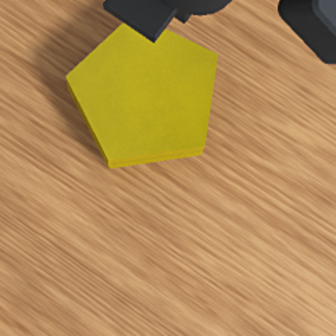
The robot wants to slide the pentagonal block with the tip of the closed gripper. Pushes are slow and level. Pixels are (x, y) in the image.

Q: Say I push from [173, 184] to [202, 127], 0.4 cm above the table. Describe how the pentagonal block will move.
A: It slides, and turns counterclockwise by about 25° (seen from above).
